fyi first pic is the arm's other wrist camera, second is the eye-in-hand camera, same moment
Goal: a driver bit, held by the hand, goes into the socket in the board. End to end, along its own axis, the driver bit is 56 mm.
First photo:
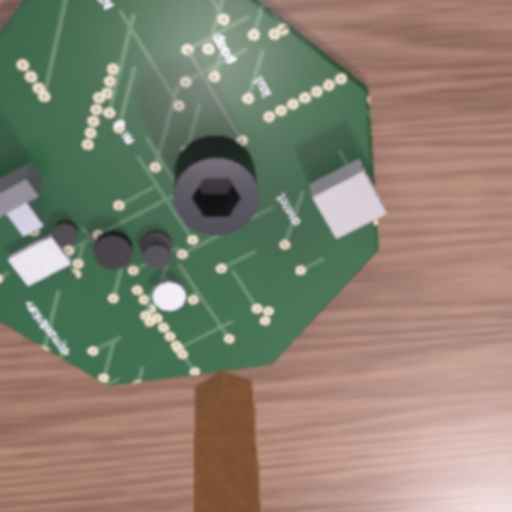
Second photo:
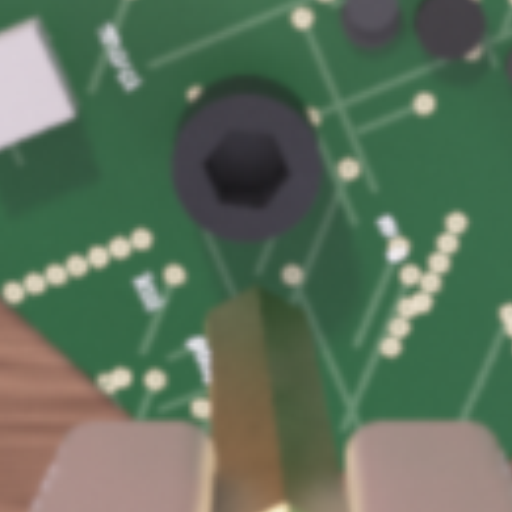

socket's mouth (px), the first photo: x=216, y=197
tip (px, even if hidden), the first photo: x=225, y=394
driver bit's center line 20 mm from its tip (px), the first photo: x=228, y=495
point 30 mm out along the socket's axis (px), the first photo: x=221, y=274
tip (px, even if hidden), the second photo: x=257, y=338
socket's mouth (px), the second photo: x=246, y=169
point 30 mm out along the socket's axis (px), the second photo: x=247, y=239
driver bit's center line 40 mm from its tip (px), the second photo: x=275, y=494
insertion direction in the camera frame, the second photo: [-0.01, -0.30, 0.95]
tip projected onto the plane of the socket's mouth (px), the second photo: x=252, y=166
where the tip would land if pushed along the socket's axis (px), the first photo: x=213, y=199
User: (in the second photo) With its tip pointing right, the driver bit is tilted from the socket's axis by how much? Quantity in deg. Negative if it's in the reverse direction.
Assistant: -1
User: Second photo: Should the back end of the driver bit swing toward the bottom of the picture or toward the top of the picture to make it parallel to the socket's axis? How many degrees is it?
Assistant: down, 2°
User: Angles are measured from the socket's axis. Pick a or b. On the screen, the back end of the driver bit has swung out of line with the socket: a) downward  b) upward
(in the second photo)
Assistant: b
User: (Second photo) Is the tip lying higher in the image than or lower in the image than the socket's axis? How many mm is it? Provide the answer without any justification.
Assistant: higher, 0.3 mm
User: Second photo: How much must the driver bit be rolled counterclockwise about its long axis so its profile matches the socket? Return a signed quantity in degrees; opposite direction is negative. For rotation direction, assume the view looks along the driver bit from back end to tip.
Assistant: 23
